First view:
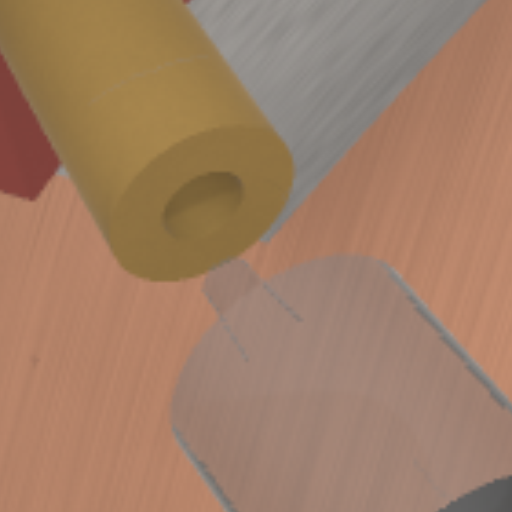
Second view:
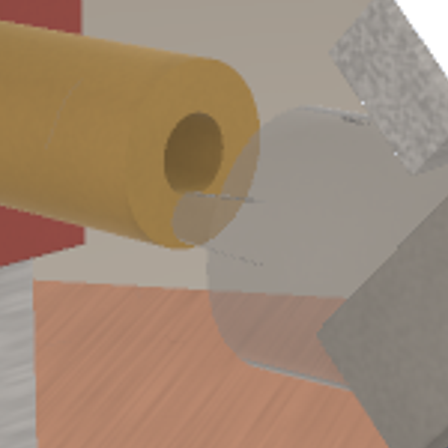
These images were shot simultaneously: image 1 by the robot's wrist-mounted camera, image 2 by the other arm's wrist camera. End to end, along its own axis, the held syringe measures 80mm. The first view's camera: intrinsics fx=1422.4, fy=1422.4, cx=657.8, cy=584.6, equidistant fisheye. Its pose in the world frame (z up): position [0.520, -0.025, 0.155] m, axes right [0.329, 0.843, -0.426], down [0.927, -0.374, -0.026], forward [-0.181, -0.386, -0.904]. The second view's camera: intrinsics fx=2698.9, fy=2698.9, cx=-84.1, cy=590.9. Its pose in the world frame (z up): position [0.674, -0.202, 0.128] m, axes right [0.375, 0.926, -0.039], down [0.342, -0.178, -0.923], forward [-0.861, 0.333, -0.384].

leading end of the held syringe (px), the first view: x=225, y=278
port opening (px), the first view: x=203, y=206
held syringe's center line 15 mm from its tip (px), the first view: x=312, y=389
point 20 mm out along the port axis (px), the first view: x=309, y=369
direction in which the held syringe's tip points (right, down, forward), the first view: [-0.63, -0.72, 0.31]
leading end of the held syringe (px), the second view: x=188, y=217
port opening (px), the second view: x=193, y=154
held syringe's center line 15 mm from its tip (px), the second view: x=321, y=245
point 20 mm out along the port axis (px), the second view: x=359, y=190
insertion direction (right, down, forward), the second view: [-0.64, -0.27, 0.72]
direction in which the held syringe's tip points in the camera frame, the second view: [-0.70, -0.25, 0.67]
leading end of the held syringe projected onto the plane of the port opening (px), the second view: x=161, y=210
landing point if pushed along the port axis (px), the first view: x=208, y=252
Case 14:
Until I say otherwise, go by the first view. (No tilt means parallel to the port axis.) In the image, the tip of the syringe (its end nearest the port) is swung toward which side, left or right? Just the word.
left
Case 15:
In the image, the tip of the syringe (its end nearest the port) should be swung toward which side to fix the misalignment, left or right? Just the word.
right
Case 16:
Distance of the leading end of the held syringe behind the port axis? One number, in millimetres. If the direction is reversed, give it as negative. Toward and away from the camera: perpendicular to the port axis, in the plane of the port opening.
+6
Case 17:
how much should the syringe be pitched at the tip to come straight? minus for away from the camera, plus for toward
+2°
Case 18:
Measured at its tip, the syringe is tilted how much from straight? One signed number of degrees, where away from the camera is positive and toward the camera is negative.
+2°
